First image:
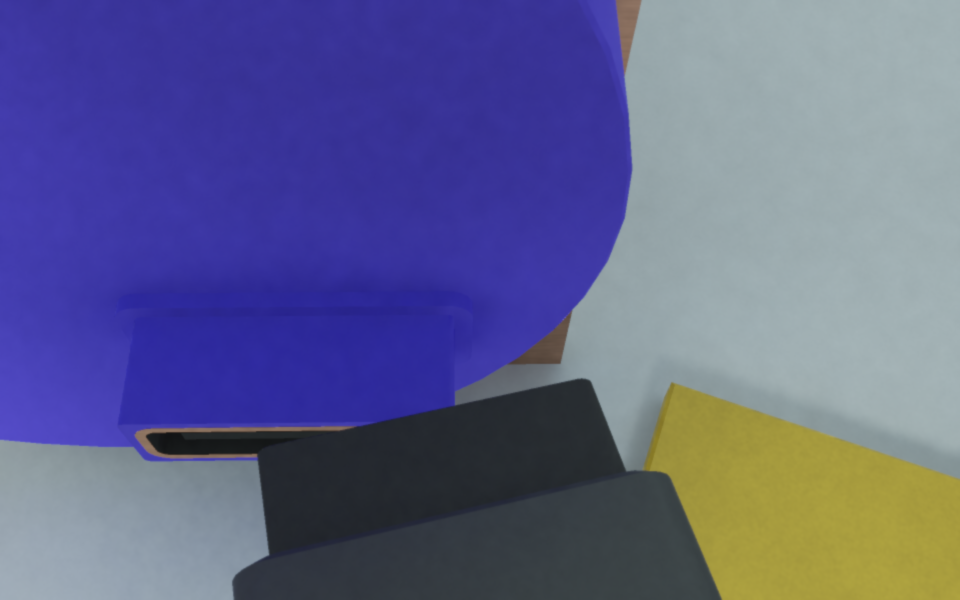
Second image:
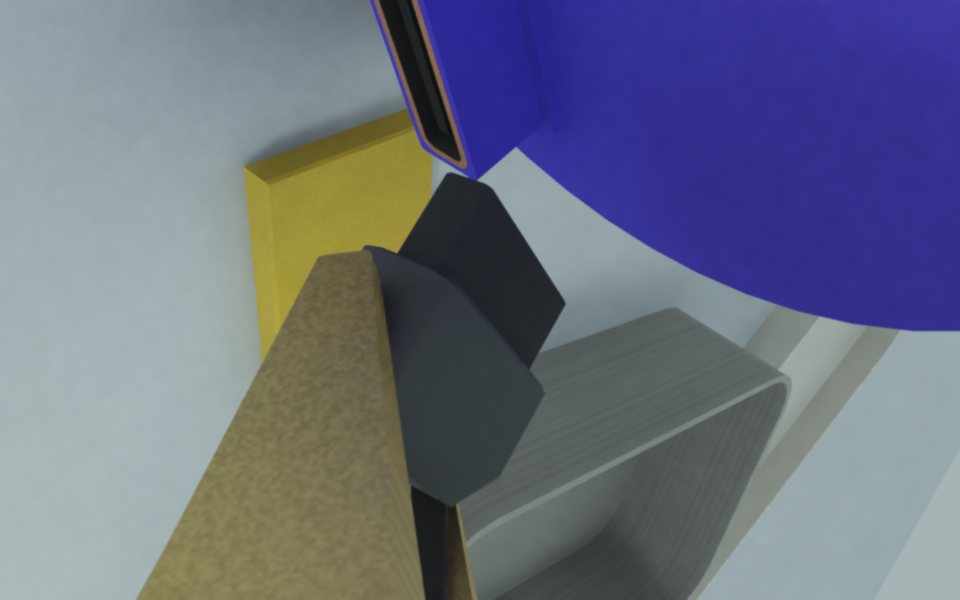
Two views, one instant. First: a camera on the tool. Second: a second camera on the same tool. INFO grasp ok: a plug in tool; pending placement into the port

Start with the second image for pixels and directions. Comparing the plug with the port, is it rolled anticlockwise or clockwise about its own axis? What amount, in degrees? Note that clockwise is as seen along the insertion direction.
1 deg anticlockwise
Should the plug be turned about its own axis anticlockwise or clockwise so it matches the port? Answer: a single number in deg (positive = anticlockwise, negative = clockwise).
-1
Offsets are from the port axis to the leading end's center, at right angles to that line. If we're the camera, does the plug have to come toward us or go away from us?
away from us
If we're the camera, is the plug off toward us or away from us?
toward us
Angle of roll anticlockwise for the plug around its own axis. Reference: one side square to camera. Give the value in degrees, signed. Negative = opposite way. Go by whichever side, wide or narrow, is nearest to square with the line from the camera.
31
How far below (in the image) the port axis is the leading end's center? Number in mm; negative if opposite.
23.0
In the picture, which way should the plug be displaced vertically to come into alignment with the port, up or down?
Up
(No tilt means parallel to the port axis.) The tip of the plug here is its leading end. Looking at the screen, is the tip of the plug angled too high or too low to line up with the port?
Too high
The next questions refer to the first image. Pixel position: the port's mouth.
x=293, y=442
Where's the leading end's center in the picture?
x=429, y=429
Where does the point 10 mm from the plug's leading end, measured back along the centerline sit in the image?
x=455, y=532
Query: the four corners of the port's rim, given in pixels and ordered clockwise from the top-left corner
x=142, y=432, x=434, y=428, x=435, y=451, x=159, y=454
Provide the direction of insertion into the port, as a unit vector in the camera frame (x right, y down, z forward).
[-0.02, -0.88, 0.48]
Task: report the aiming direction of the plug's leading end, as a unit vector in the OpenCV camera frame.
[-0.24, -0.74, 0.62]
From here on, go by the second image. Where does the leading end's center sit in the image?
x=512, y=243
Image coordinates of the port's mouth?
x=416, y=63
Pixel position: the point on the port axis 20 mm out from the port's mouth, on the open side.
x=285, y=167
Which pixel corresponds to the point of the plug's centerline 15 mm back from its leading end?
x=447, y=353
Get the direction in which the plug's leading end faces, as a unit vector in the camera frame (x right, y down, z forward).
[0.49, -0.84, 0.23]
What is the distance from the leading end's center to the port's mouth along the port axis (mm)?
5.6
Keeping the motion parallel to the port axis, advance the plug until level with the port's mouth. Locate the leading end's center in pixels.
x=544, y=213
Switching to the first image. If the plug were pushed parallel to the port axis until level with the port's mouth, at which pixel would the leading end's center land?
x=429, y=370
